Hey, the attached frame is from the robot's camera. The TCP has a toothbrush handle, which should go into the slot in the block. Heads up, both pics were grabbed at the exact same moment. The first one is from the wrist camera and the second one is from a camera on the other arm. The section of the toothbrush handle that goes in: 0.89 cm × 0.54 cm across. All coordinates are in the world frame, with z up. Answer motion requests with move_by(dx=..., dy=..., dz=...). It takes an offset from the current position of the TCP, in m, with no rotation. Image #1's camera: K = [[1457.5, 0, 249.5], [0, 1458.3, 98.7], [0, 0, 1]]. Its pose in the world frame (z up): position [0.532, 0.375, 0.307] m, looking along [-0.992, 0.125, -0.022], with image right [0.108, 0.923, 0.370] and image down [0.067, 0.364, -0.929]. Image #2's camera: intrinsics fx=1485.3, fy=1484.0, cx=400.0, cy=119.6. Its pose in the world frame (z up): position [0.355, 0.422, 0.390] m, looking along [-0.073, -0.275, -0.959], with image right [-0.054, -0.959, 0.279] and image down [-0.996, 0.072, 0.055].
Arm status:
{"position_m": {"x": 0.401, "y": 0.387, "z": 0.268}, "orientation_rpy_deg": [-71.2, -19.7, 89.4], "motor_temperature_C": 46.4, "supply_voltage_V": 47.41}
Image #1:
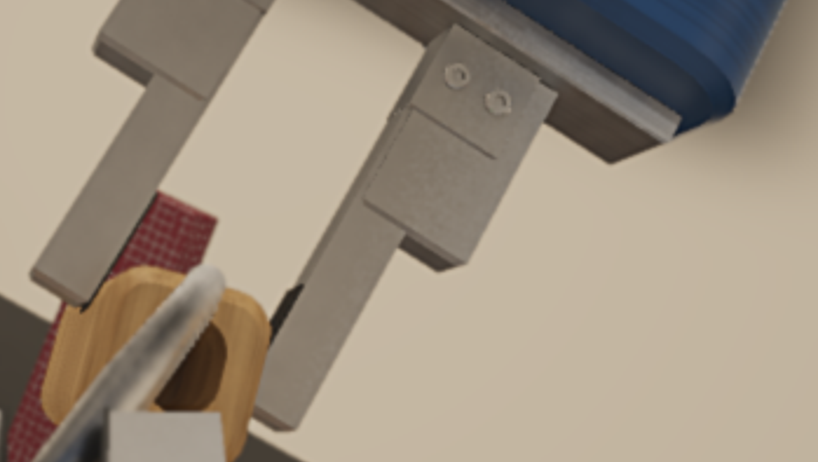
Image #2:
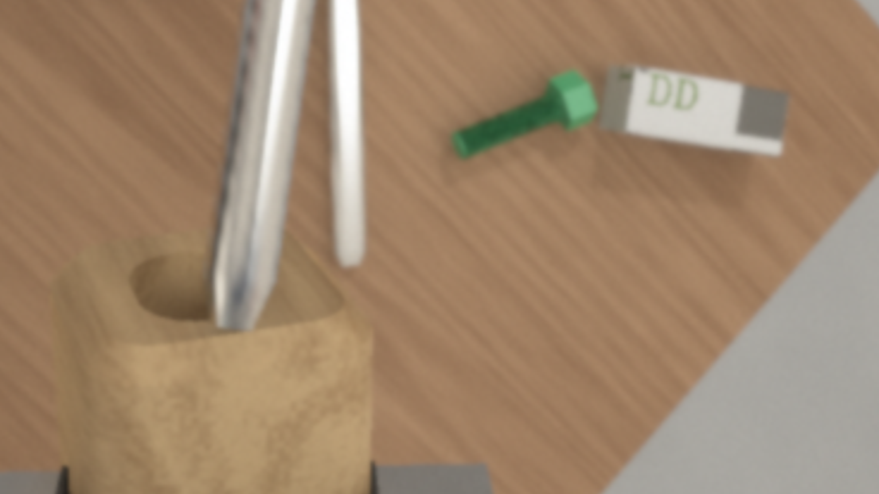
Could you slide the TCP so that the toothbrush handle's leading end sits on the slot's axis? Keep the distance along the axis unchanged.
move_by(dx=0.003, dy=0.001, dz=-0.010)
